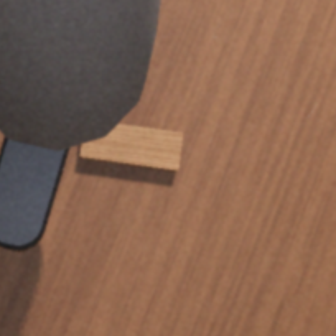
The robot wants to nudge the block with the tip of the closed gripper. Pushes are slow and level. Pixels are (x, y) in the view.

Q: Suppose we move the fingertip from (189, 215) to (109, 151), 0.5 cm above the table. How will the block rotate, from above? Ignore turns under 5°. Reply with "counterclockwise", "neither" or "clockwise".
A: clockwise
